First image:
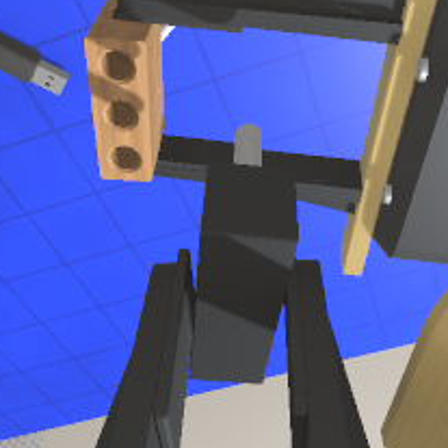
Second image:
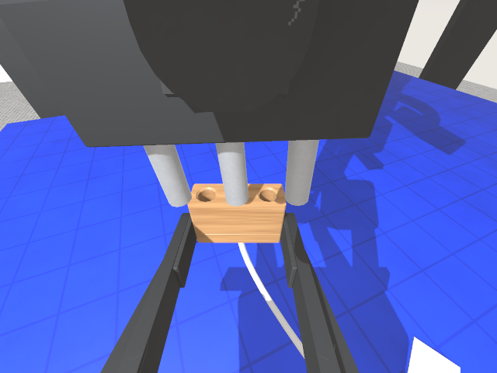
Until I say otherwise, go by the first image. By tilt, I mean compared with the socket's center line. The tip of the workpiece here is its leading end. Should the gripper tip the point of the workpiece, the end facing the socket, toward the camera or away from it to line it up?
Away from it
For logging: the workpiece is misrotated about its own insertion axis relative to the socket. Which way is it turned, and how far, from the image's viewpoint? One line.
clockwise 3 degrees
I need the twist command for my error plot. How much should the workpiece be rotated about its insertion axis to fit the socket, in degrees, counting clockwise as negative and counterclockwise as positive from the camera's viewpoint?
3°
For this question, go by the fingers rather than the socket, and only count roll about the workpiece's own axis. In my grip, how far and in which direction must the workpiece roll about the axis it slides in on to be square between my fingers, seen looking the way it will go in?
8° counterclockwise
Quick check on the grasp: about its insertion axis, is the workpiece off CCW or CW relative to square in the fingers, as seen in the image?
CW
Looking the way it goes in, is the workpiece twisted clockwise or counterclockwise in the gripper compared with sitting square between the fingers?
It's twisted clockwise in the gripper.
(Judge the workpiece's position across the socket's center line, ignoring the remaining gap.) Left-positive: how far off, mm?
-27 mm
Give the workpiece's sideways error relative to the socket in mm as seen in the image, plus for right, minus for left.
+27 mm
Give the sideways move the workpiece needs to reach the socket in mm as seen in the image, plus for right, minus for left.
-27 mm
